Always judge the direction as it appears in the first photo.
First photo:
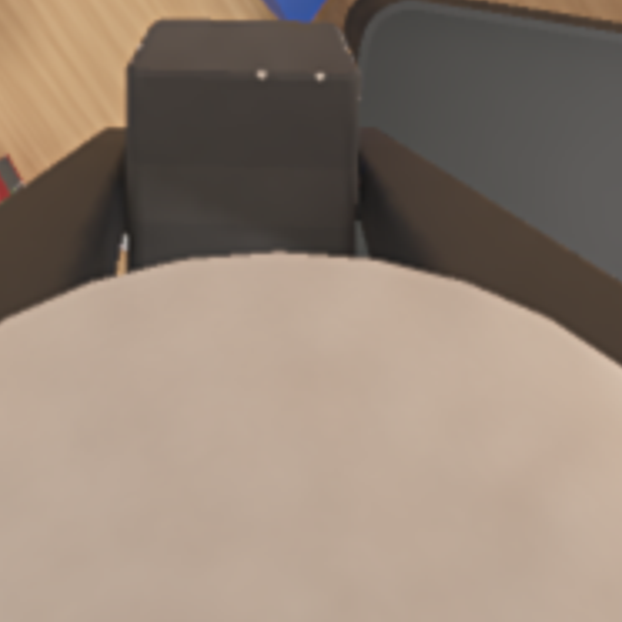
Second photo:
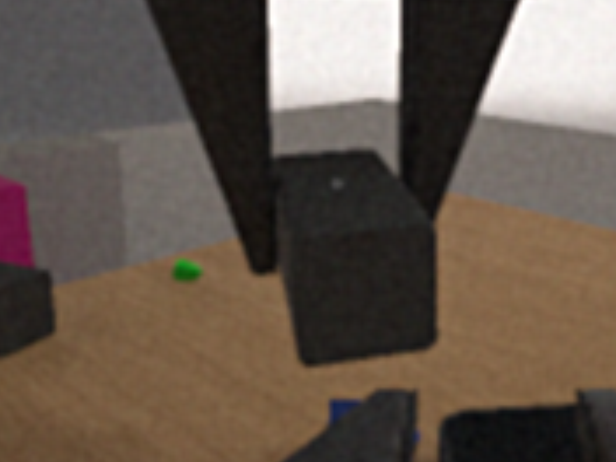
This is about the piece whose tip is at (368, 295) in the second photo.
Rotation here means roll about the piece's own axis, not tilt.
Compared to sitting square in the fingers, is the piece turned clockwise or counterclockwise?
Clockwise
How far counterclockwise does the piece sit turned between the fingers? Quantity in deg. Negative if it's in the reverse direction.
-2
